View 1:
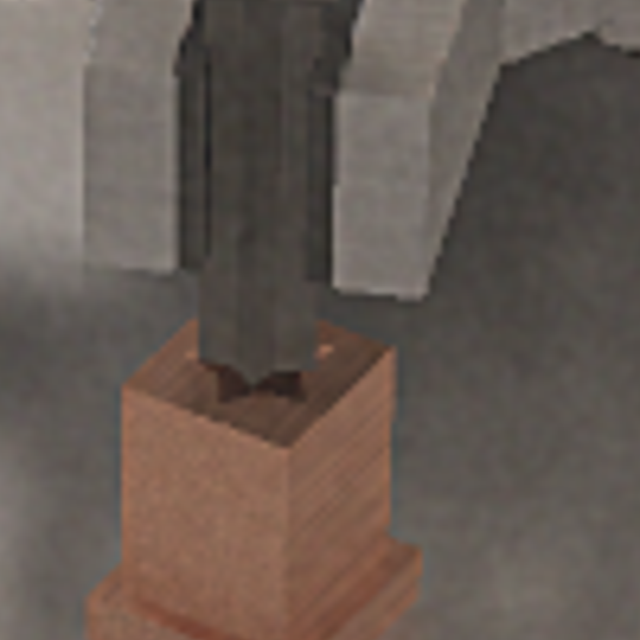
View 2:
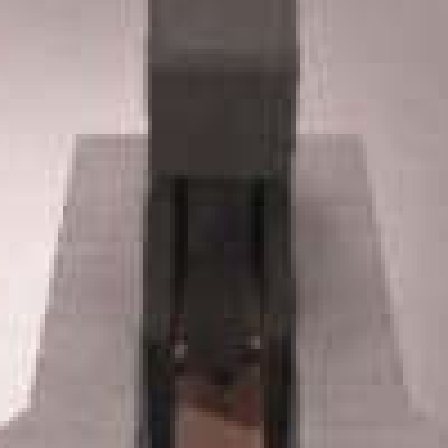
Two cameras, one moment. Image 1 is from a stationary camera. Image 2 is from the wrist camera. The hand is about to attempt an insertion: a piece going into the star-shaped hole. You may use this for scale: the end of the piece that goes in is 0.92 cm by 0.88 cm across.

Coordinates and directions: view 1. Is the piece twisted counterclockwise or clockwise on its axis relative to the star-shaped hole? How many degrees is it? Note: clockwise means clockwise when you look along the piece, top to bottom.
counterclockwise, 23°

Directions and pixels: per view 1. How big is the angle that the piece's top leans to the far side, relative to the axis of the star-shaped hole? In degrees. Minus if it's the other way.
+6

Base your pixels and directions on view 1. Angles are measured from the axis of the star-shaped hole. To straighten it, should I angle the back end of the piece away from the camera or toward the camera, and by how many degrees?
Toward the camera, 6 degrees
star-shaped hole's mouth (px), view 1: (258, 366)
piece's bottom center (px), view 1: (260, 360)
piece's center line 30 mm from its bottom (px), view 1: (266, 15)
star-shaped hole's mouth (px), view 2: (217, 352)
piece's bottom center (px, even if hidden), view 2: (216, 350)
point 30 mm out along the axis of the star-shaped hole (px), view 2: (217, 137)
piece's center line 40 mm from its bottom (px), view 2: (221, 84)
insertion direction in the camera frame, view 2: [0.00, 0.83, 0.56]
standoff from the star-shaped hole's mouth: 0.5 mm
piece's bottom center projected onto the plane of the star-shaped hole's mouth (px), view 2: (216, 353)
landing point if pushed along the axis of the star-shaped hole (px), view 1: (259, 365)
